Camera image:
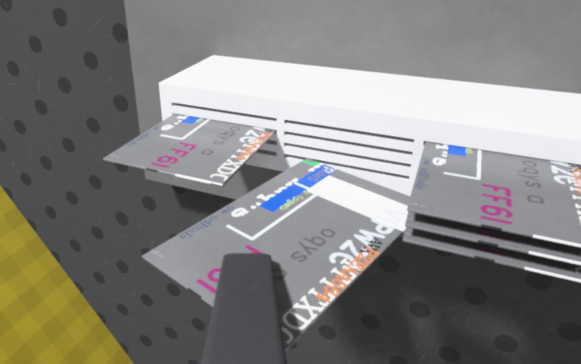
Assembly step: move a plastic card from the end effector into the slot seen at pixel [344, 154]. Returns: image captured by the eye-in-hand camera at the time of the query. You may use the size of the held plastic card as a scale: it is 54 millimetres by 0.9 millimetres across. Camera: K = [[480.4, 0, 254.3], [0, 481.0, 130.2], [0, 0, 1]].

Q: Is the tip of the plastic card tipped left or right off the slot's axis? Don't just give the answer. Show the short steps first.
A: Tip at (363, 179)
50 mm back along its center line: (285, 238)
If it were straight, that would be at (328, 254)
The difference has a component of 45.7 px left
At about 3.26 px/mm, that's 45.7 / 3.26 = 14.0 mm
Its tail end leans asin(14.0 / 50) = 16° that way, so its tip points right
Answer: Right
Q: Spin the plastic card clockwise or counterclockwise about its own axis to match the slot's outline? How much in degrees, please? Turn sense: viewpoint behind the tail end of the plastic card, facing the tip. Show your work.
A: Across its tip, its midline runs from (309, 159) to (426, 203)
Matched to the slot, that would run from (309, 160) to (426, 202)
So it's rolled about 1° clockwise
Answer: 1° counterclockwise
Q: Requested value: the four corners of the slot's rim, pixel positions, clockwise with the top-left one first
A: (284, 142), (410, 164), (409, 168), (284, 146)
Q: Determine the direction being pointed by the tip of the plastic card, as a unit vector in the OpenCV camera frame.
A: [0.66, -0.31, 0.69]
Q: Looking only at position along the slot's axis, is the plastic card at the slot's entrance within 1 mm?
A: No
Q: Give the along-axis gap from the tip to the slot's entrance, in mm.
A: 15.9
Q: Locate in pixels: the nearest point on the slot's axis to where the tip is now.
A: (334, 171)
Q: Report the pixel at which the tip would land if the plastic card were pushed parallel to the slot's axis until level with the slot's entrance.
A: (371, 162)
